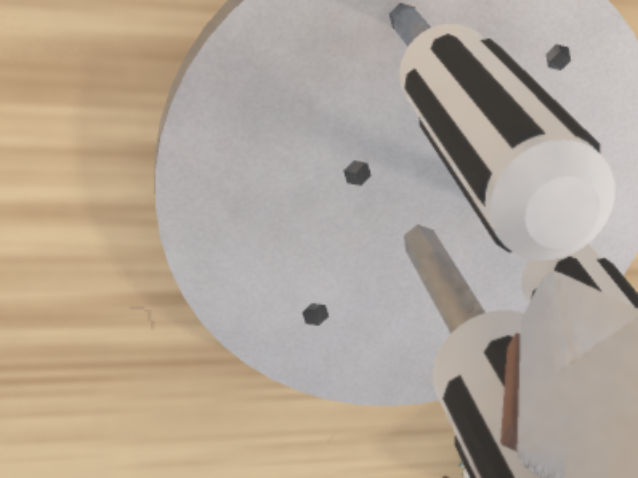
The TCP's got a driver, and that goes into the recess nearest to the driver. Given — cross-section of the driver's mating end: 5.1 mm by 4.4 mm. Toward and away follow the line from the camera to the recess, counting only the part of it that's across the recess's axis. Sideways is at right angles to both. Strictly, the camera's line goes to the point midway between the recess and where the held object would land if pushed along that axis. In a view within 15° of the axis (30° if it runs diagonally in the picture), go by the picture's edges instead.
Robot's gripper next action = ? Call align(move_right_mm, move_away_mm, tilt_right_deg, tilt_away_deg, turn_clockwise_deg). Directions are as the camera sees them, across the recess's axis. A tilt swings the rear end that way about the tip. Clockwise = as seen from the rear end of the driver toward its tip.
align(-4.3, 6.0, -2, 2, -9)

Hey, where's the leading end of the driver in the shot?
(418, 239)

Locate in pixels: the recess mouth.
(357, 173)

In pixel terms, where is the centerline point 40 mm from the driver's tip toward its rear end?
(501, 379)

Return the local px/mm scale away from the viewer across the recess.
4.9

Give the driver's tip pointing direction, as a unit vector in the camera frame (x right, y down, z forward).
[-0.31, -0.36, 0.88]

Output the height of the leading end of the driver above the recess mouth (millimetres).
42.4 mm

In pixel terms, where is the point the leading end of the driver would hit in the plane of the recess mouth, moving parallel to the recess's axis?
(366, 136)
